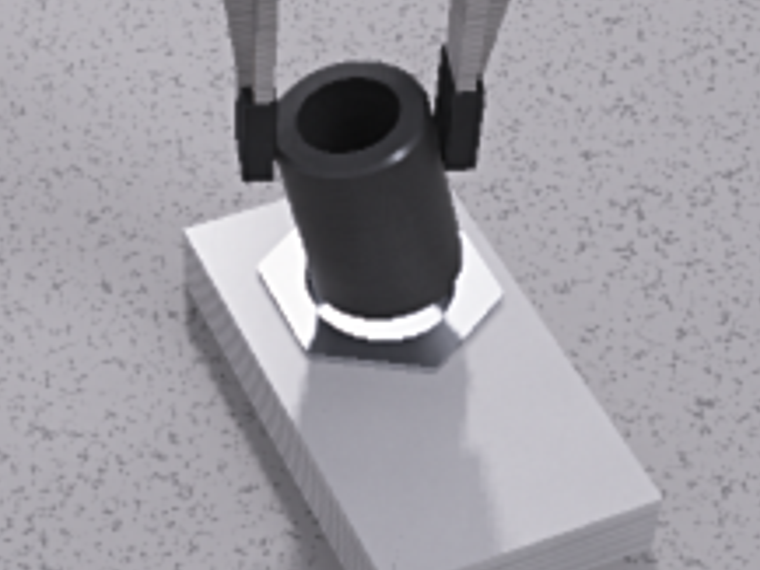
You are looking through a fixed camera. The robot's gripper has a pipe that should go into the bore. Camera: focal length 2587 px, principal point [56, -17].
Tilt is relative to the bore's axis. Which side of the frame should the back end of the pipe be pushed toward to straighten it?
Right
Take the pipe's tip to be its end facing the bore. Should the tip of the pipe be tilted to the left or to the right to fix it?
The tip should be tilted to the left.
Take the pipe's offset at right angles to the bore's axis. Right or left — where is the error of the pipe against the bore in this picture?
Right
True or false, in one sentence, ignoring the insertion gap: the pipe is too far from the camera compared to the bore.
False, it is not too far from the camera.
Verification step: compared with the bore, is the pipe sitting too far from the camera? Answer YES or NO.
NO
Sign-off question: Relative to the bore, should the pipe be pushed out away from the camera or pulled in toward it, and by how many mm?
Out away from the camera, 8 mm
